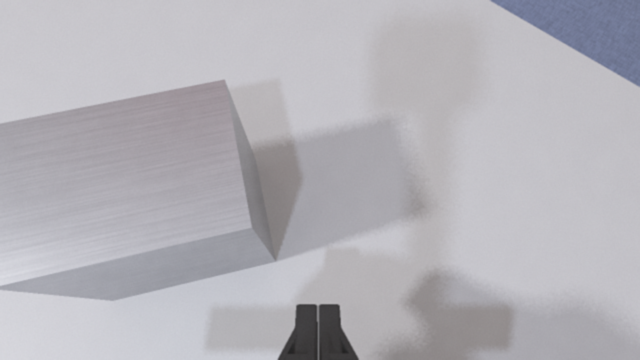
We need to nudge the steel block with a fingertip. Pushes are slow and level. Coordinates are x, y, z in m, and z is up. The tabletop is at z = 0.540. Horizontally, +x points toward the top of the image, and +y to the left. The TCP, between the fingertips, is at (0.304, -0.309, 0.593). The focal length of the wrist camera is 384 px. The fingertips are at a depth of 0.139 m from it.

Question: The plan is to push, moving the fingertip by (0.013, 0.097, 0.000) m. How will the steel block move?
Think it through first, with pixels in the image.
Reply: The push goes from (318, 320) to (57, 284).
In the image, it goes mostly left.
The center of mass is at (161, 205). Projected to the push's height, it's at (147, 195).
The push's line passes below the center of mass.
Pushing left, below the center of mass, turns it clockwise.
Answer: It slides, and turns clockwise by about 10° (seen from above).

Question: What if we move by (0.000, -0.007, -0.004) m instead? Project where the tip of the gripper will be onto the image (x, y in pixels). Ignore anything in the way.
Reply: (335, 320)

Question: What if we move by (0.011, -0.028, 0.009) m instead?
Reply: (398, 286)

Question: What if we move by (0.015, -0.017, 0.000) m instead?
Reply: (364, 279)

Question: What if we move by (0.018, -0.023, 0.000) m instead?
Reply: (379, 269)

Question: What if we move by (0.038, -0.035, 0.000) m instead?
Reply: (407, 217)

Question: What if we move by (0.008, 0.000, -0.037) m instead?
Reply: (317, 301)

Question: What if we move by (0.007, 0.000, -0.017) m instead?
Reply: (318, 302)
